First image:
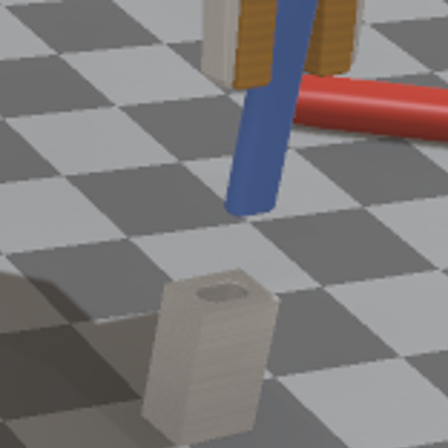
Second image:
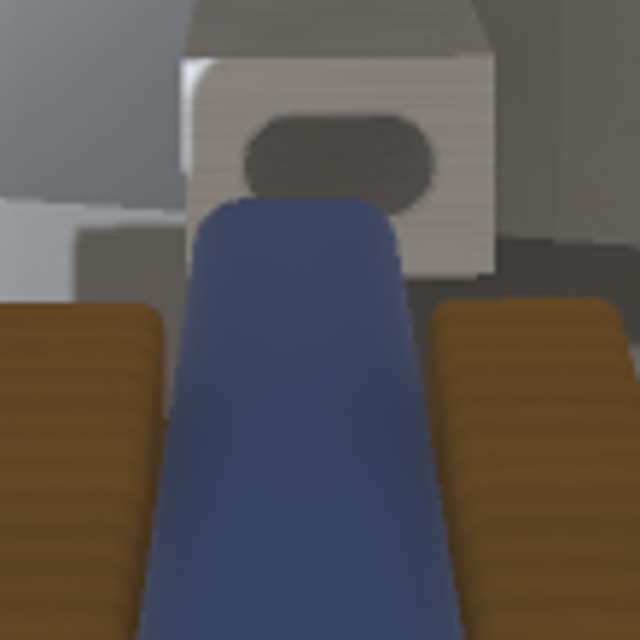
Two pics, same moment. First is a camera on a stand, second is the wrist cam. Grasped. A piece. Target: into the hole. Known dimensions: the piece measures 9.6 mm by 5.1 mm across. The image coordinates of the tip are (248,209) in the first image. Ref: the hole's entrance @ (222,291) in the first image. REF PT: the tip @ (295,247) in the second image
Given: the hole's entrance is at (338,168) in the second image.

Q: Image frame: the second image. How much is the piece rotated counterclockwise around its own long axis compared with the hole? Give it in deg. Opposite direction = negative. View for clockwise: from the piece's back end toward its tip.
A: 0
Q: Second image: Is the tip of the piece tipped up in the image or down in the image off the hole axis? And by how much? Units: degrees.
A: 0 degrees
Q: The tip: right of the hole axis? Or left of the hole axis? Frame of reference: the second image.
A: left
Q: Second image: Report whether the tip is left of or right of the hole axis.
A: left
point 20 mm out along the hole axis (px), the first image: (243,184)
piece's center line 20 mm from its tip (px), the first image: (271,98)
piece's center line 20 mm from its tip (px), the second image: (297,388)
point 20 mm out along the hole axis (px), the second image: (348,275)
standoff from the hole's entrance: 15 mm
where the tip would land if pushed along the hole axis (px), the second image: (294,170)
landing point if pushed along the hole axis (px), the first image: (233,288)
